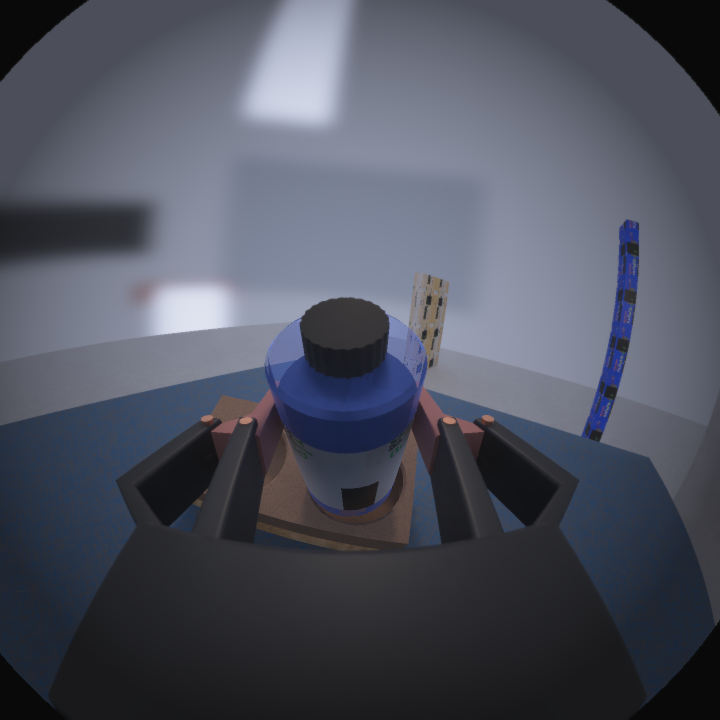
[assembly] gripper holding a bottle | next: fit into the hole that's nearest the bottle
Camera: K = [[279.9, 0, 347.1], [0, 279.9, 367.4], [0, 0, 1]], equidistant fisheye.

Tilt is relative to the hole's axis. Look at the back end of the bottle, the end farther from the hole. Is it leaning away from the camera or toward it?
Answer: Toward it

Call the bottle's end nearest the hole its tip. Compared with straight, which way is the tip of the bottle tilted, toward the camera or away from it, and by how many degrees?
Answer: Away from the camera, 2°

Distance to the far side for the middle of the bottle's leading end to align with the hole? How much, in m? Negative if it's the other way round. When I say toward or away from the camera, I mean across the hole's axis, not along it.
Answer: 0.0022

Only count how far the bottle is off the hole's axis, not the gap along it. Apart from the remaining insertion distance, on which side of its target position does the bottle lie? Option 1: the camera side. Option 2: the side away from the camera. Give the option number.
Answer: 1

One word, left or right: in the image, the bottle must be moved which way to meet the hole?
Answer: right

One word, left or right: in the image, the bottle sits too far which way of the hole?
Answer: left

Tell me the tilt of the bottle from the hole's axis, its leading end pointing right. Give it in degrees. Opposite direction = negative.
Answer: 1
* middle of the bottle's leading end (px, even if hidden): [349, 475]
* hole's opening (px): [356, 477]
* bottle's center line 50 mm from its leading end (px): [348, 437]
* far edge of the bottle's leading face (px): [351, 441]
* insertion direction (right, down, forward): [0.00, 0.73, 0.69]
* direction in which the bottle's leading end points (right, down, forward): [0.02, 0.71, 0.71]
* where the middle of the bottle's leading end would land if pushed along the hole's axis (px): [349, 479]
